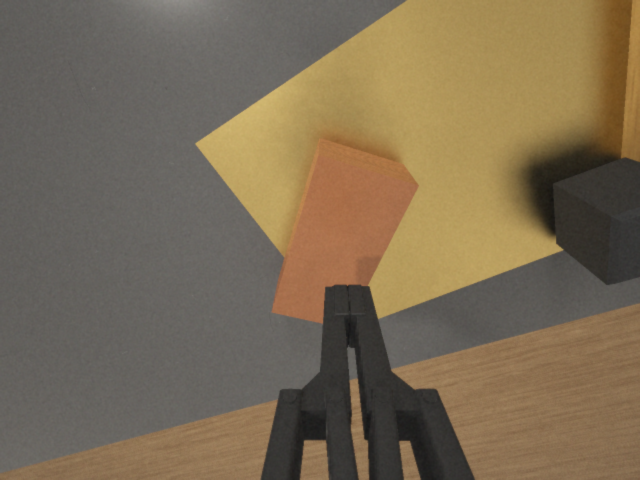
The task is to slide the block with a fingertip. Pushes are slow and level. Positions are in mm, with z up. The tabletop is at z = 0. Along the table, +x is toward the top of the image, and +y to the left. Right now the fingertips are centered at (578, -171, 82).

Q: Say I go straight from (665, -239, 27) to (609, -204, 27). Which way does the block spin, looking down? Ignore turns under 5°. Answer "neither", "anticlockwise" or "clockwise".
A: neither
